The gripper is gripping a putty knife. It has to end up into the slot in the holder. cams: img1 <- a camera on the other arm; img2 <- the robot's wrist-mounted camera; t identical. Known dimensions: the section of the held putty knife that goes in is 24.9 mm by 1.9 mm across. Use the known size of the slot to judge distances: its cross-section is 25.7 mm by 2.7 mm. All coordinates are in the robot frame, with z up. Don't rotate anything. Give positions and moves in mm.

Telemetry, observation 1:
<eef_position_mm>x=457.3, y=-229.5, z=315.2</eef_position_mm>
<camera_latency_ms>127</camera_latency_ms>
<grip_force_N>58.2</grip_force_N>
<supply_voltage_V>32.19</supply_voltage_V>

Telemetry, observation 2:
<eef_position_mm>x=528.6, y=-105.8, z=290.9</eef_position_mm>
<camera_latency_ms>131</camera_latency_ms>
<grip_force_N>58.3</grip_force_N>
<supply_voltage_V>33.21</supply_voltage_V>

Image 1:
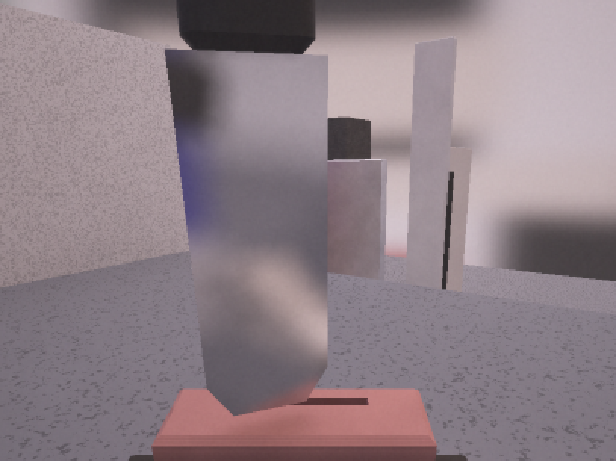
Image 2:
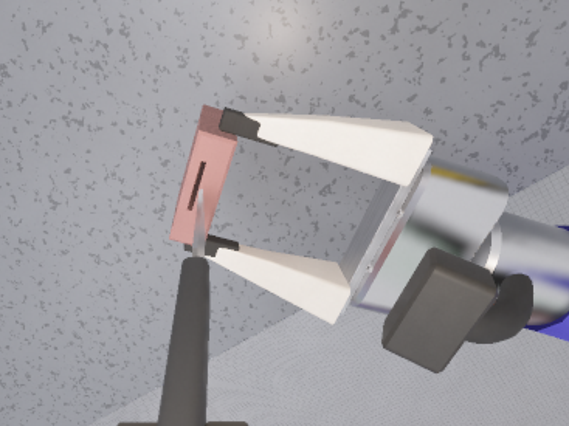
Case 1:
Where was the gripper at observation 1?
x=457.3, y=-229.5, z=315.2
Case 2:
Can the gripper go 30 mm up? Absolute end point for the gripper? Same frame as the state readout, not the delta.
x=528.6, y=-105.8, z=320.9
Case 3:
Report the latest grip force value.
58.3 N
